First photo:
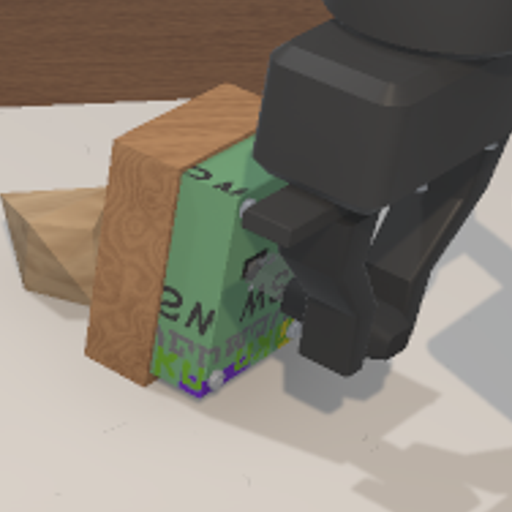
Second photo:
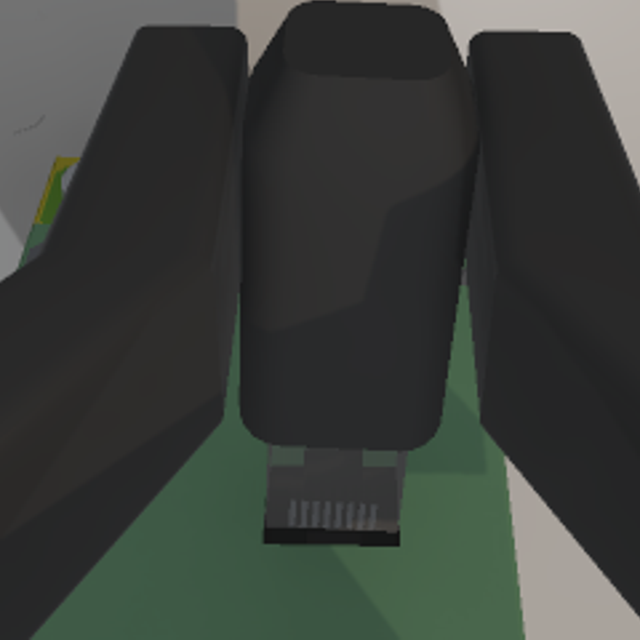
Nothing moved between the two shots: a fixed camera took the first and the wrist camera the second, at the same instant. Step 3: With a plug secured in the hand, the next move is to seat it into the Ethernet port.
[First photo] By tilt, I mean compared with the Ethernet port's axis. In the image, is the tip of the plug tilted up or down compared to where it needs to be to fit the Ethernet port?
up
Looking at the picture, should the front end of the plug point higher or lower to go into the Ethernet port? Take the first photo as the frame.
lower
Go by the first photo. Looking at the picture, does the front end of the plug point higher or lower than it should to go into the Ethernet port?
higher
